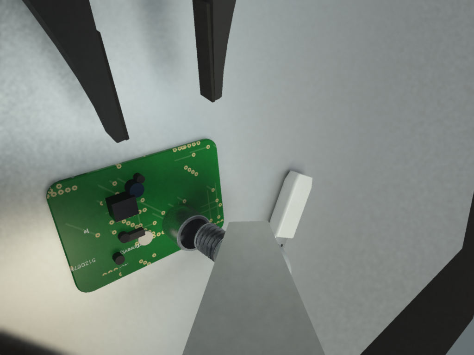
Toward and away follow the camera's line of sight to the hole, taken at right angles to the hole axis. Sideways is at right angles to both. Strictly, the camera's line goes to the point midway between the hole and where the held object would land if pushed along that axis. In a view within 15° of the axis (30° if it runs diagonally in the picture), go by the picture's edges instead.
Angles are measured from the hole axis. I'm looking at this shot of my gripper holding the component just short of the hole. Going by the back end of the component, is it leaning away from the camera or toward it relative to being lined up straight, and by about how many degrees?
Away from the camera, 9°
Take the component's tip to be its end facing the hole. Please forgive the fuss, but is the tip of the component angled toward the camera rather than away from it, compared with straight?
Yes
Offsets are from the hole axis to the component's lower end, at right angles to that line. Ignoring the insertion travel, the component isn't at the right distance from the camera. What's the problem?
It's too far from the camera.
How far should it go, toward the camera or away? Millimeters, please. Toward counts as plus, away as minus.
+2 mm
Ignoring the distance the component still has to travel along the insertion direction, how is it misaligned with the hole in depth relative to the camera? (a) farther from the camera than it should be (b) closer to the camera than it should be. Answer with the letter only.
a
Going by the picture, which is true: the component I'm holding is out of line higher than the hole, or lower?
higher
